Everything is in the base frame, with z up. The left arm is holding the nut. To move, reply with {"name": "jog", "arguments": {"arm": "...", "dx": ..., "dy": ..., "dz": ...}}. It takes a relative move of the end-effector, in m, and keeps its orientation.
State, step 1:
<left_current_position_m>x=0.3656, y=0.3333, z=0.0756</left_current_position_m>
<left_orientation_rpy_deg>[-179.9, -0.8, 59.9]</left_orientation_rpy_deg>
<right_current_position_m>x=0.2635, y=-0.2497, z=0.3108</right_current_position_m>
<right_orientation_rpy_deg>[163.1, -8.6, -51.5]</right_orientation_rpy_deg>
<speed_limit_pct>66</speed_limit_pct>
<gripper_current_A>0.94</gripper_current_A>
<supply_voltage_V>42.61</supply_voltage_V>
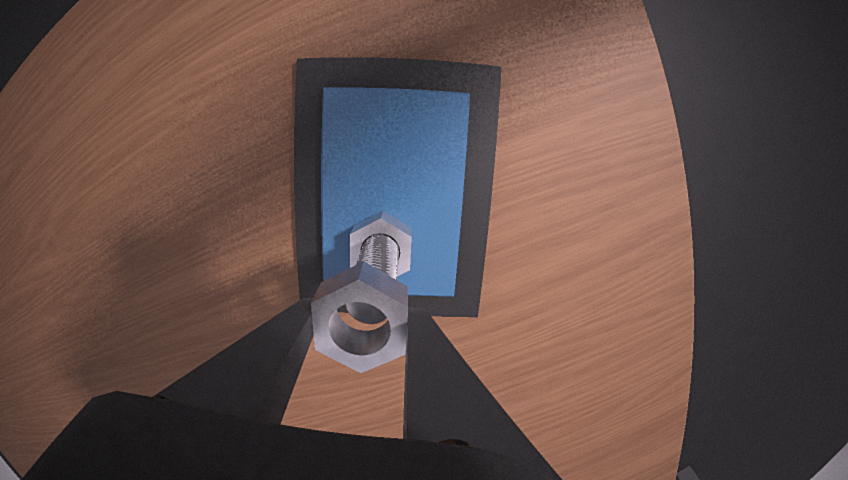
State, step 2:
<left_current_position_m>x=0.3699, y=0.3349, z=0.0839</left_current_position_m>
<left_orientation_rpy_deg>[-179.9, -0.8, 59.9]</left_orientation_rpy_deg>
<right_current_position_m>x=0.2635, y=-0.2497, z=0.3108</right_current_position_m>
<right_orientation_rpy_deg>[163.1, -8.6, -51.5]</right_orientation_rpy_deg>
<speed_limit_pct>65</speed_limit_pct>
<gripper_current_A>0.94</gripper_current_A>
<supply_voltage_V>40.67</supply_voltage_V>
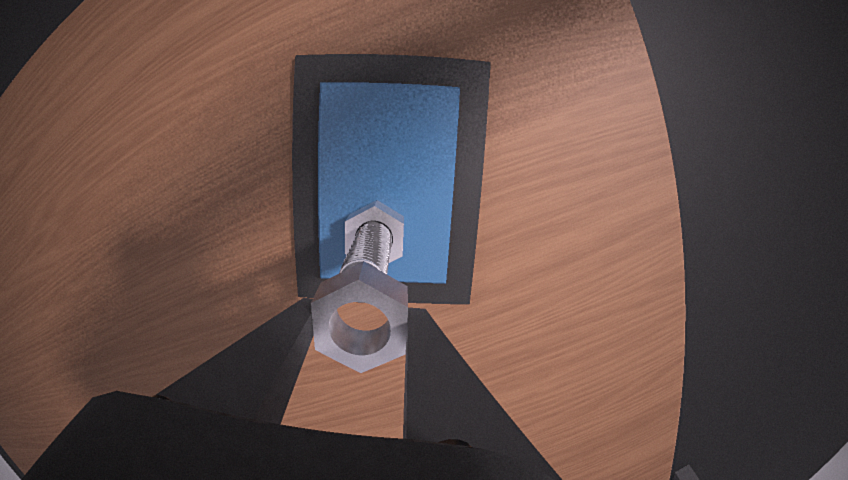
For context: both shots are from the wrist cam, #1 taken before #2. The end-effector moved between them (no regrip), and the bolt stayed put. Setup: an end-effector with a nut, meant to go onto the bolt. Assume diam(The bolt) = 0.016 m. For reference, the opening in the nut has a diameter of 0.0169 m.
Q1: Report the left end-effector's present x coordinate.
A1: 0.3699

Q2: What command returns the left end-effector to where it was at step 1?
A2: {"name": "jog", "arguments": {"arm": "left", "dx": -0.0043, "dy": -0.0016, "dz": -0.0083}}

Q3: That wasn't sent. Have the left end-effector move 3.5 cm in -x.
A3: {"name": "jog", "arguments": {"arm": "left", "dx": -0.0350, "dy": 0.0000, "dz": 0.0000}}
